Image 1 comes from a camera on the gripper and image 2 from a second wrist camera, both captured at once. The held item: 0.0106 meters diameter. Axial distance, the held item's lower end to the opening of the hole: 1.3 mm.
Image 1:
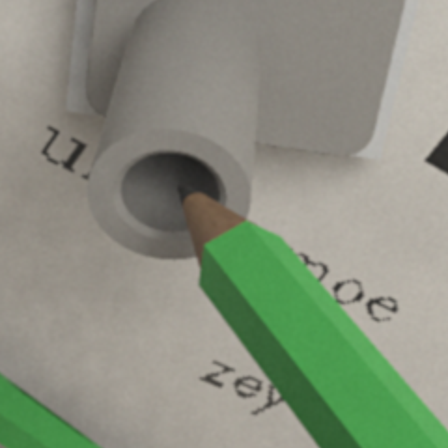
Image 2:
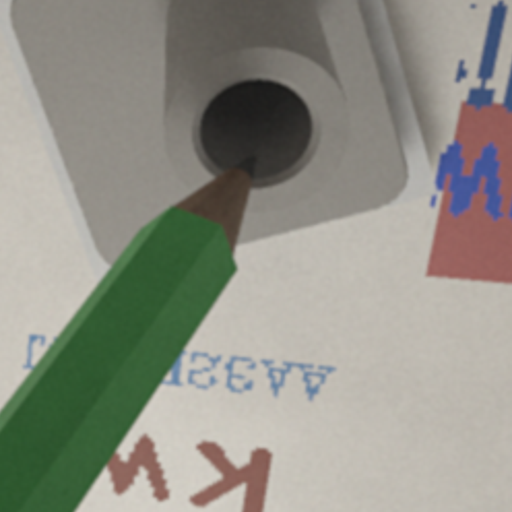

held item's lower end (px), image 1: [181, 187]
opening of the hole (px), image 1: [170, 196]
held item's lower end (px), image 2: [252, 159]
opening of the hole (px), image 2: [255, 132]
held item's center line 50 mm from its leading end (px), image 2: [39, 455]
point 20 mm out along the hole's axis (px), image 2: [266, 206]
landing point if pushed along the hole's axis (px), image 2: [251, 155]
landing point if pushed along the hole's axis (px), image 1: [182, 181]
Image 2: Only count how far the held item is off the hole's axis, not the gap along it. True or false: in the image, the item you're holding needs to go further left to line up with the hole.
False
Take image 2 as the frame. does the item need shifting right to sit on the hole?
yes
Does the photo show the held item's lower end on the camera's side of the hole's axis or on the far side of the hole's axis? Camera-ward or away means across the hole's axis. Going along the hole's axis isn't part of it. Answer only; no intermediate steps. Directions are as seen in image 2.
far side
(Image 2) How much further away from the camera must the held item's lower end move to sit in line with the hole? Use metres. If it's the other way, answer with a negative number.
-0.0026
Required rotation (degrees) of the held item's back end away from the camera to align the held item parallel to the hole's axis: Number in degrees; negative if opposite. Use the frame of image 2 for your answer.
-8
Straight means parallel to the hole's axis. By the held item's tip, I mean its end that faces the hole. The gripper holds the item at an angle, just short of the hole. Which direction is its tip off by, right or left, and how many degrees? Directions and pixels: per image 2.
Right, 25 degrees
